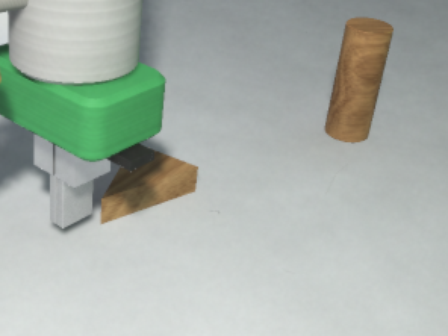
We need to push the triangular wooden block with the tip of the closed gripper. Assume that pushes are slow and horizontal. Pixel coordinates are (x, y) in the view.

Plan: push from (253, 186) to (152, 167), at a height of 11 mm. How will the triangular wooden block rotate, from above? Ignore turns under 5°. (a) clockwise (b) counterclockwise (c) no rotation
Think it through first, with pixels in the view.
In the view, it goes mostly left.
The center of mass is at (144, 180).
The push's line passes above the center of mass.
Pushing left, above the center of mass, turns it counterclockwise.
Answer: b
